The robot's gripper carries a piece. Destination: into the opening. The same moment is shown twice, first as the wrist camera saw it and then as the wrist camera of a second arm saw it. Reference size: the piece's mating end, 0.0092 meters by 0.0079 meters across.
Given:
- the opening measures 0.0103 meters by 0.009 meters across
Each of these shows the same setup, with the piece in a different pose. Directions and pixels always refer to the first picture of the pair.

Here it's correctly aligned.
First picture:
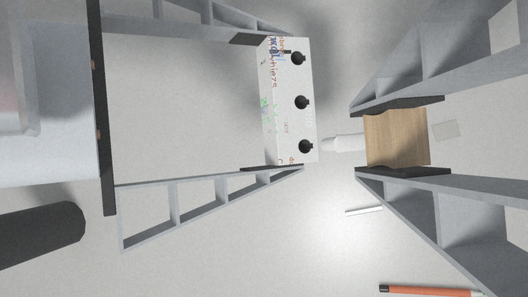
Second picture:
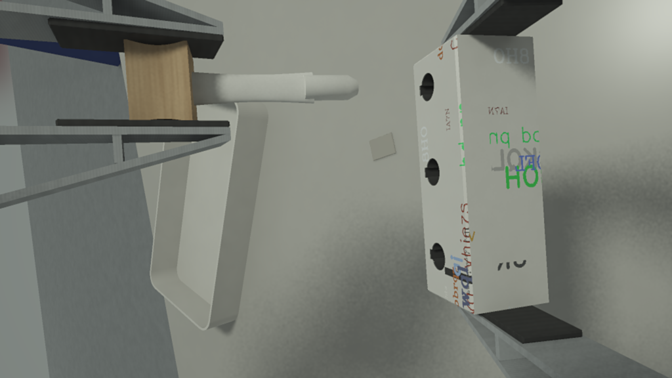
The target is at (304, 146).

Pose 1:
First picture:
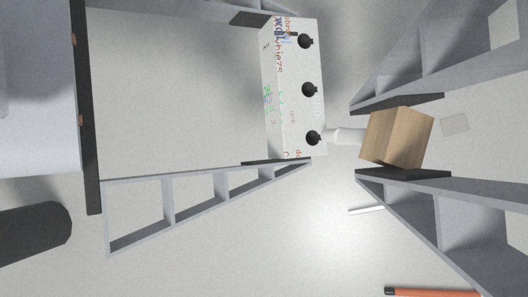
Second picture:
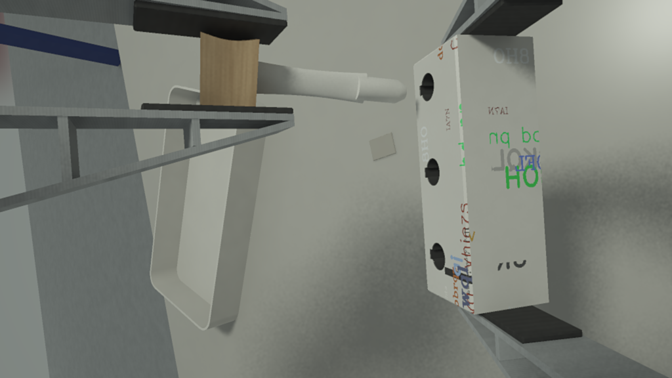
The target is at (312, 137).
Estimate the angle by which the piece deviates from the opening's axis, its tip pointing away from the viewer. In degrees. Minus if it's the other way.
2
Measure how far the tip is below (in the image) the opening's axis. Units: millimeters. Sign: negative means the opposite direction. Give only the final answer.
-0.7
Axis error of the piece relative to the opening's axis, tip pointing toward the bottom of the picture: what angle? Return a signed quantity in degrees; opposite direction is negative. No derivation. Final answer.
-5
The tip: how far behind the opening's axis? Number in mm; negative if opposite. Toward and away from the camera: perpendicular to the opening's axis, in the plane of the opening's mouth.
3.7
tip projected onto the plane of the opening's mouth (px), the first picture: (317, 136)
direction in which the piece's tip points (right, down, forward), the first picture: [-0.31, -0.06, 0.95]
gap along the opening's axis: 7.2 mm

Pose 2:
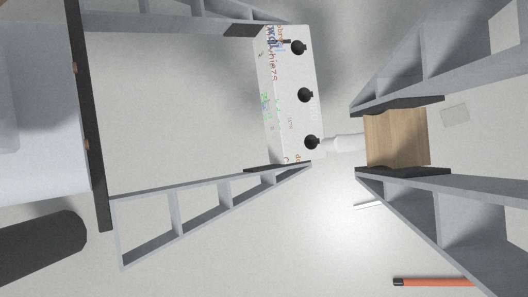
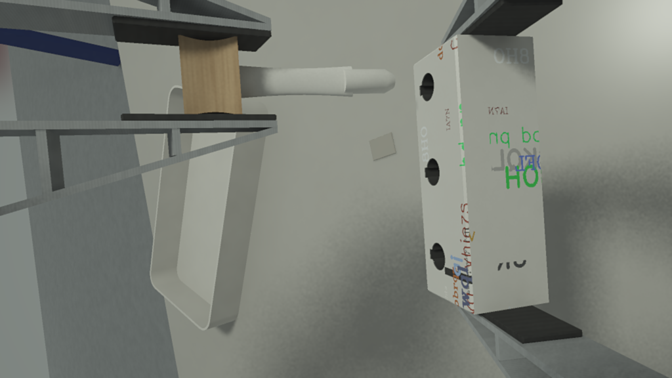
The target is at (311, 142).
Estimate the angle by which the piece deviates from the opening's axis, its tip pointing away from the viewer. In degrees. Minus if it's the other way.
0
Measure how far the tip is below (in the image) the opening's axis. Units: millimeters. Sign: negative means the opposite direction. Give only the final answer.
2.4
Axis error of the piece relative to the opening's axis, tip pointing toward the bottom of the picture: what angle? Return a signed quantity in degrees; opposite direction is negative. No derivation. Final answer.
0
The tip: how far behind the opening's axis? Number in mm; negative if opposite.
2.0
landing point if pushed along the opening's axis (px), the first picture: (314, 145)
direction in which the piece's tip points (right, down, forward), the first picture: [-0.31, 0.03, 0.95]
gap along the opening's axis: 11.8 mm

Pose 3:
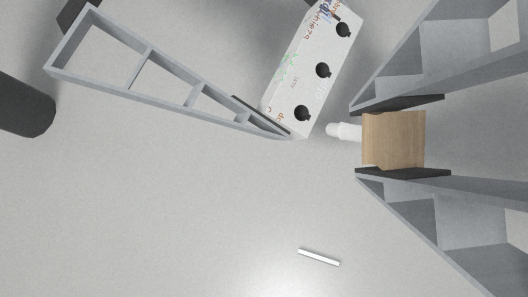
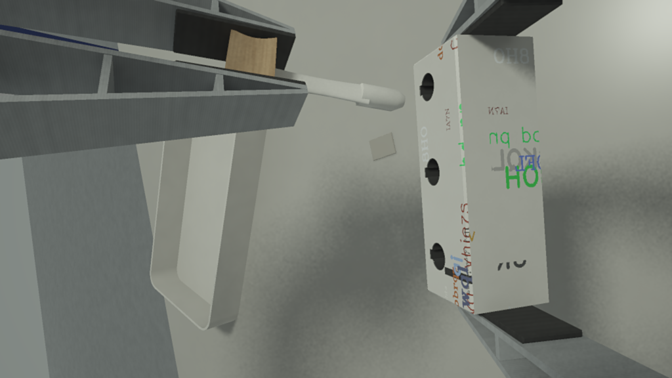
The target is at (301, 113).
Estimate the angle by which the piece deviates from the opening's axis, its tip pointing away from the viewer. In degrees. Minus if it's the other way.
7
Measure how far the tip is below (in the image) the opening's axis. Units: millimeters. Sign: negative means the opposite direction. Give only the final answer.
12.7
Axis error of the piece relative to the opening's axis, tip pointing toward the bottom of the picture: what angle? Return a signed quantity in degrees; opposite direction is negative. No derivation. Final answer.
-8
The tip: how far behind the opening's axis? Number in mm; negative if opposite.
15.1
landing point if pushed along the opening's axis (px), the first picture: (329, 129)
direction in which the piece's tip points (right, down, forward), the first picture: [-0.23, -0.13, 0.97]
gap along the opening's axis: 0.6 mm

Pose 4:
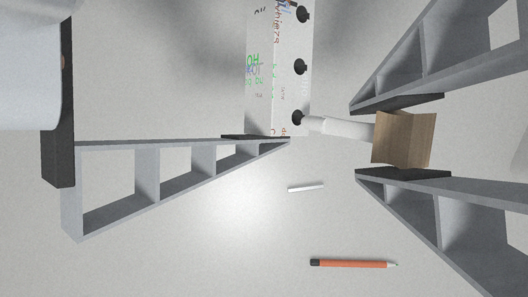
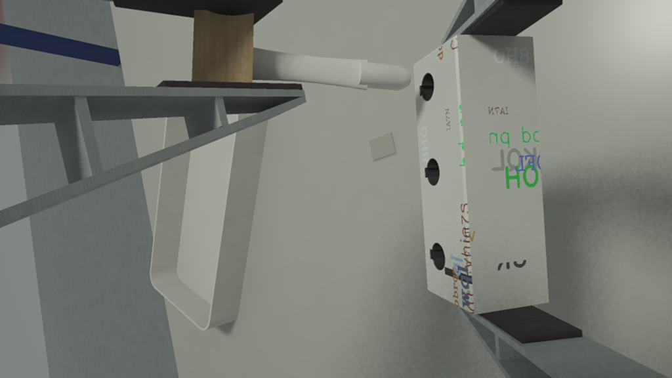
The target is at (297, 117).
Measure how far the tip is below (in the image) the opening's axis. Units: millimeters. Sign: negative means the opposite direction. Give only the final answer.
2.0
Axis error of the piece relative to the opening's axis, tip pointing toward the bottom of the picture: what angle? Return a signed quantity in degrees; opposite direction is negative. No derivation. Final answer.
-5
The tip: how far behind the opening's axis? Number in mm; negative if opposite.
-2.7
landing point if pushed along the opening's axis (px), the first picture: (293, 120)
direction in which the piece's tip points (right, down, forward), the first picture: [-0.60, -0.19, 0.78]
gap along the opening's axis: 8.2 mm

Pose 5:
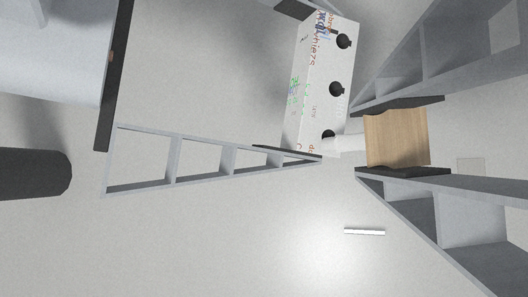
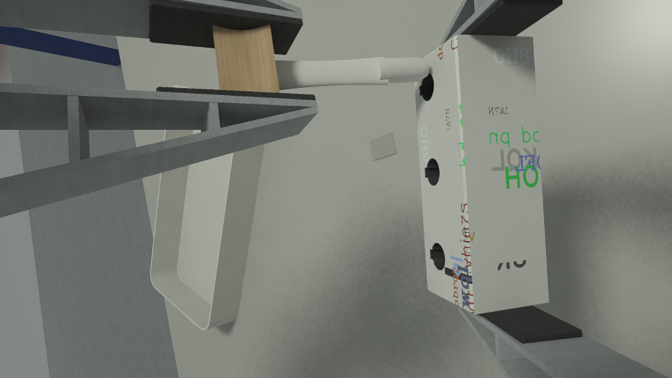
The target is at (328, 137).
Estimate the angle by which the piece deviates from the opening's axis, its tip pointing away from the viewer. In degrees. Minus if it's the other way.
0
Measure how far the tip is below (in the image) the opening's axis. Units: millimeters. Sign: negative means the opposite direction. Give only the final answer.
4.3
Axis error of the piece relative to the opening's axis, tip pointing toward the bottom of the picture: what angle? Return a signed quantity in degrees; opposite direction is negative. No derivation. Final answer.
2
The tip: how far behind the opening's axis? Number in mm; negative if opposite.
-4.4
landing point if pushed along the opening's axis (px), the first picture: (322, 144)
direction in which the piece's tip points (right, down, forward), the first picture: [-0.31, 0.03, 0.95]
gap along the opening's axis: 2.0 mm
